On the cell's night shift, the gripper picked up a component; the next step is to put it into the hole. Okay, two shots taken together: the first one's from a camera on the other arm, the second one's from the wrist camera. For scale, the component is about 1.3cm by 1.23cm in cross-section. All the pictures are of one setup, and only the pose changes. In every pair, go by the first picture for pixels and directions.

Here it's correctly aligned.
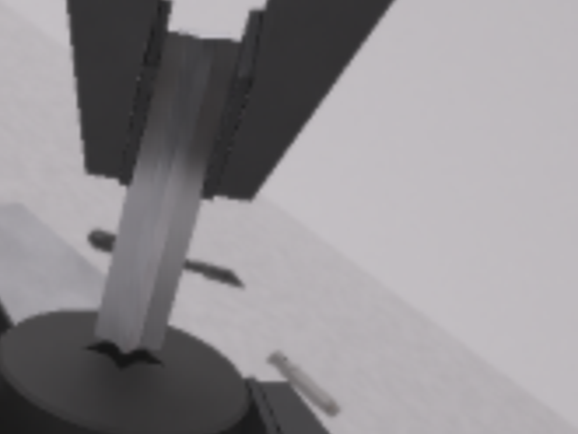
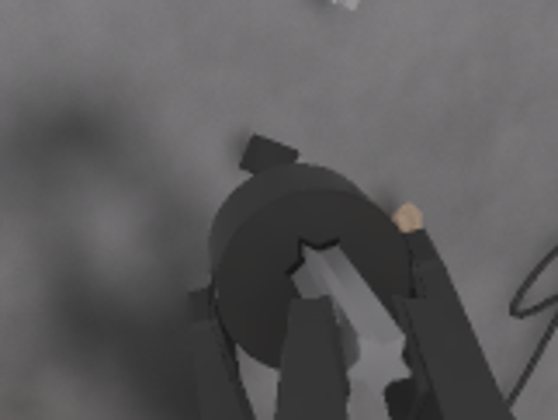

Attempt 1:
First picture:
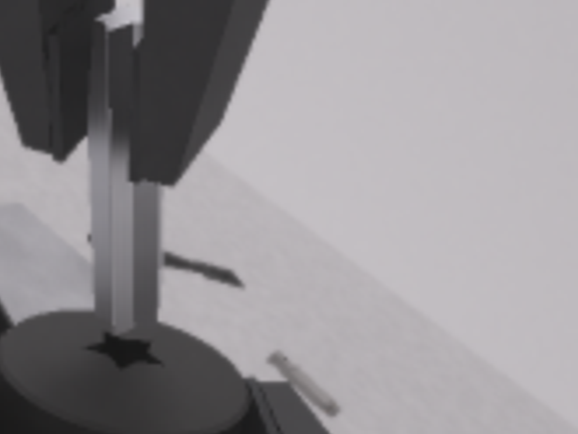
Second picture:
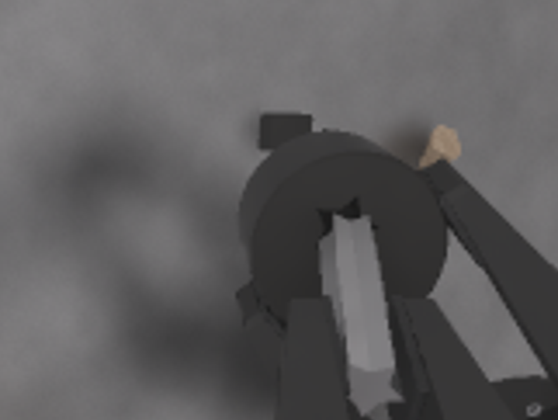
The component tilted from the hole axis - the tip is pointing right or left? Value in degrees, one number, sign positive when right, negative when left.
11
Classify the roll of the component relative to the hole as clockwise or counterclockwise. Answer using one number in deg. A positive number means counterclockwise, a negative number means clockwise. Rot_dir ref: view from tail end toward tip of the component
-19
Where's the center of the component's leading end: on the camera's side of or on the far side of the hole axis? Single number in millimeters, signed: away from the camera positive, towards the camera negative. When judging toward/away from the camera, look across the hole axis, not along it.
1
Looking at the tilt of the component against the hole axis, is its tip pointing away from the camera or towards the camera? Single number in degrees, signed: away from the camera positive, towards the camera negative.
11
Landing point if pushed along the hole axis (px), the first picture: (122, 348)
